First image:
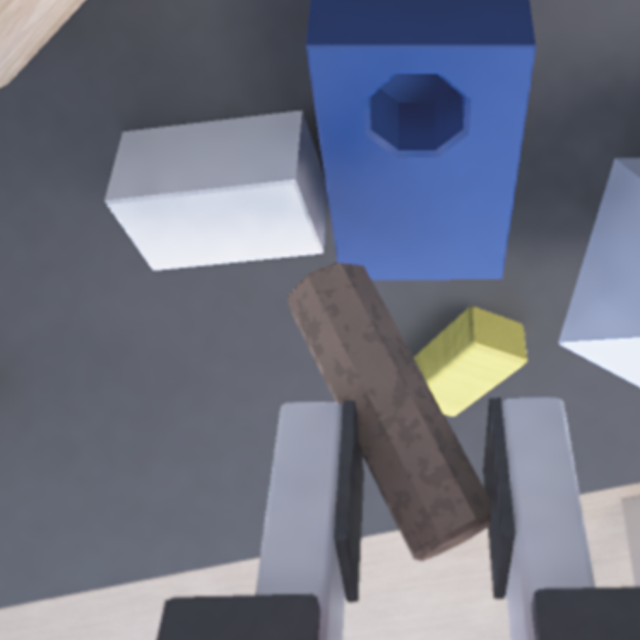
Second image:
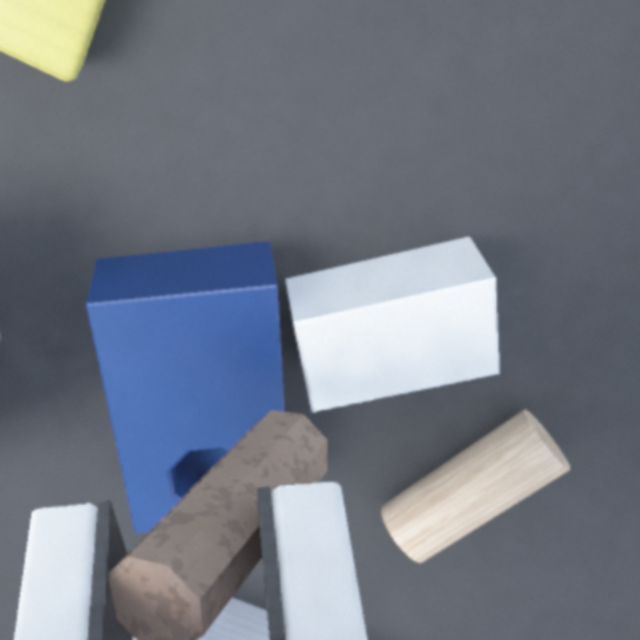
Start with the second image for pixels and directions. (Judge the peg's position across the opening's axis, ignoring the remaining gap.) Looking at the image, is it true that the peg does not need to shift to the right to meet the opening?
Yes
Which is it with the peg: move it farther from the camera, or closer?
Move it farther from the camera, 24.1 mm.
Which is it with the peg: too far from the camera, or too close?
Too close to the camera, 24.1 mm.
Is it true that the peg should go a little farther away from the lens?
Yes
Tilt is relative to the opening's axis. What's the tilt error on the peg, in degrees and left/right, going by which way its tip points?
26° right
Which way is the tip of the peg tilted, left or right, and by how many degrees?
Right, 26 degrees
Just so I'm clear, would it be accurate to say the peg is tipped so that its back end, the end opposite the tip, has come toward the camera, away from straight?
Yes
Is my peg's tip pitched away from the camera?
Yes.
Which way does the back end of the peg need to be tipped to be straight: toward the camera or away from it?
The back end needs to be tipped away from the camera.
